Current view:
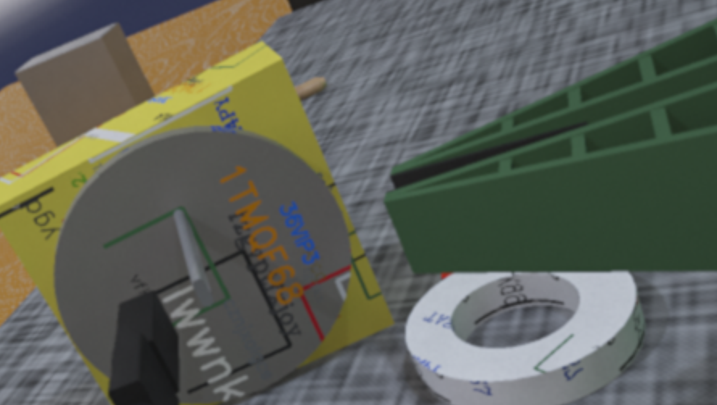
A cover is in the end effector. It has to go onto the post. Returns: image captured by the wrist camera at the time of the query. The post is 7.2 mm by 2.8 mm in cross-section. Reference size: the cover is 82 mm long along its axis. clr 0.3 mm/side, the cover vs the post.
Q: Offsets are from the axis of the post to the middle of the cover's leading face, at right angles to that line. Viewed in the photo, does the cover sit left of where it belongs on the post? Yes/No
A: Yes
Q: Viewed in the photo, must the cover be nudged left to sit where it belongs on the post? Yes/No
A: No
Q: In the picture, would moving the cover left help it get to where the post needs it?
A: No
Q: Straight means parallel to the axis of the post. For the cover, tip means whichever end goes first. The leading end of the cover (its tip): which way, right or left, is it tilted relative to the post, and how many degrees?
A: Right, 5.3°
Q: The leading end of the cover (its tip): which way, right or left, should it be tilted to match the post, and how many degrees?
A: Left, 5.3°
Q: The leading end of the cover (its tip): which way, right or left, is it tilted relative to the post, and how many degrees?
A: Right, 5.3°
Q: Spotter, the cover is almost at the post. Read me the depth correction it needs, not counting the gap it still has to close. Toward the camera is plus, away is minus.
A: +2.6 mm
